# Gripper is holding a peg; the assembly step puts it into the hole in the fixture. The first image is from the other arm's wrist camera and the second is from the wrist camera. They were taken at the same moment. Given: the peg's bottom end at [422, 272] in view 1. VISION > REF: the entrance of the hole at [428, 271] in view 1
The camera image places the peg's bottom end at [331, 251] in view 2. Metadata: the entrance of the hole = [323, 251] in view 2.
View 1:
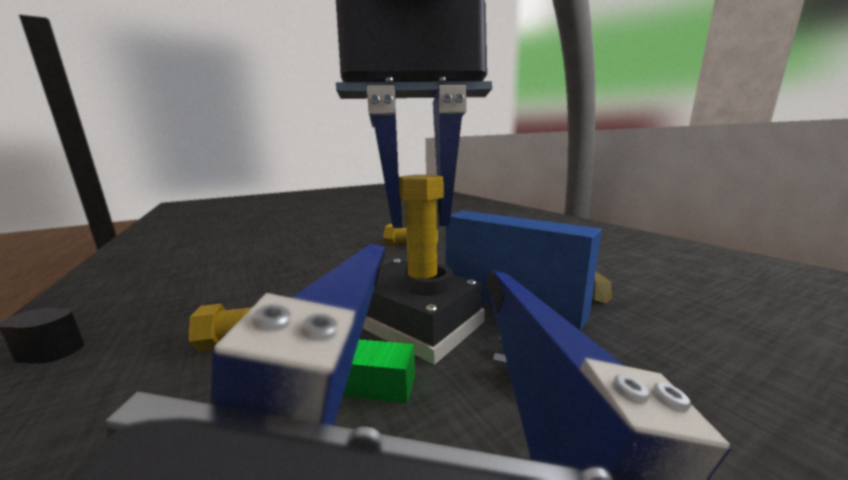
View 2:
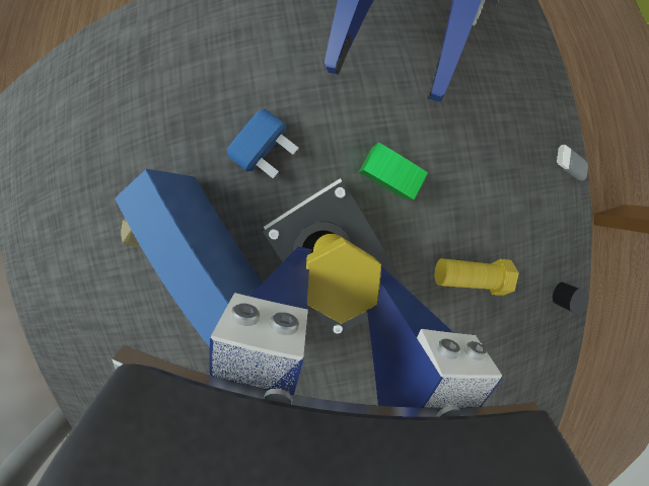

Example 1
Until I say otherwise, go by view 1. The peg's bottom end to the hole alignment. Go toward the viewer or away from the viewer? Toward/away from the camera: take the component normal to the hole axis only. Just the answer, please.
away
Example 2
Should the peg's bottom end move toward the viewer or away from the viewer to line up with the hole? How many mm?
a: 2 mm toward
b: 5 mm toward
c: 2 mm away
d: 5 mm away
c
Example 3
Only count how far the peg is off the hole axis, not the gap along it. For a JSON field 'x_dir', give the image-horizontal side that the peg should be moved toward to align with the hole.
right
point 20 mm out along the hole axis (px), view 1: [427, 246]
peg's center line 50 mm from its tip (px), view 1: [420, 206]
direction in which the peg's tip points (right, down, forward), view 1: [0.02, 0.96, 0.29]
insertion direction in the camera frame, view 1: [0.02, 0.96, 0.29]
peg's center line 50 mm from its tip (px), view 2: [338, 271]
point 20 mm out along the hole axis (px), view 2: [324, 258]
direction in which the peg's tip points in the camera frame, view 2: [-0.04, -0.13, 0.99]
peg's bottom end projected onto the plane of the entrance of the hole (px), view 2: [331, 251]
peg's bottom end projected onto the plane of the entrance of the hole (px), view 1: [422, 273]
